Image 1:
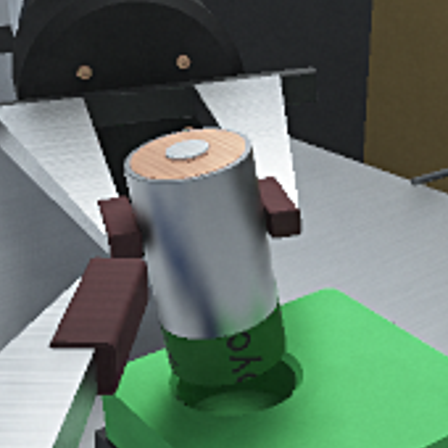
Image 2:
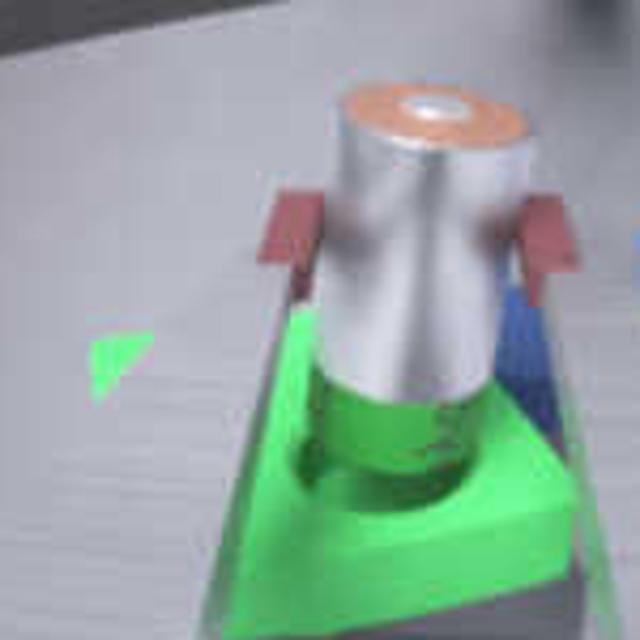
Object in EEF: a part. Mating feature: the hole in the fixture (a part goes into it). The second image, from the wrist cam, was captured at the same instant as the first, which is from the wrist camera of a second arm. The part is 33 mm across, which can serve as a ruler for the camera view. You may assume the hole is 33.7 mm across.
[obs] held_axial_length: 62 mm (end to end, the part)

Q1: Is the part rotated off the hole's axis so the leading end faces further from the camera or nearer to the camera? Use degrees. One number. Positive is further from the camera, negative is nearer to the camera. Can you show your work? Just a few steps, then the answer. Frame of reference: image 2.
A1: Leading end at (391, 420)
50 mm back along its center line: (427, 174)
If it were straight, that would be at (393, 172)
The difference has a component of 0.0 px nearer to the camera
At about 2.2 px/mm, that's 0.0 / 2.2 = 0.0 mm
Its back end leans asin(0.0 / 50) = 0° that way
So: 0

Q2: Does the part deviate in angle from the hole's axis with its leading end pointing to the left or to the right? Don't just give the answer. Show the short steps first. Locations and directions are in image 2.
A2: Leading end at (391, 420)
50 mm back along its center line: (427, 174)
If it were straight, that would be at (393, 172)
The difference has a component of 34.1 px to the right
At about 6.04 px/mm, that's 34.1 / 6.04 = 5.6 mm
Its back end leans asin(5.6 / 50) = 6° that way, so its leading end points to the left
So: Left
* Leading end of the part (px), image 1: (228, 352)
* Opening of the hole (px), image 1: (236, 376)
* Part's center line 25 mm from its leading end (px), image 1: (212, 275)
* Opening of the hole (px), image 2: (382, 451)
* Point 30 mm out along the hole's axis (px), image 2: (382, 318)
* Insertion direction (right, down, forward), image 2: [-0.02, 0.93, 0.36]
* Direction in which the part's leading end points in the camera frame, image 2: [-0.13, 0.93, 0.35]
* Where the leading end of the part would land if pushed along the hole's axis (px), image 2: (391, 453)
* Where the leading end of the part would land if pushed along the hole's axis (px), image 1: (229, 376)

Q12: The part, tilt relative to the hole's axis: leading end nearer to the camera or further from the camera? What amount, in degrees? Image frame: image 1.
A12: 1° further

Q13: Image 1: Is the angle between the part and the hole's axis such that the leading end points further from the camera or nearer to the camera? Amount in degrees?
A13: 1° further
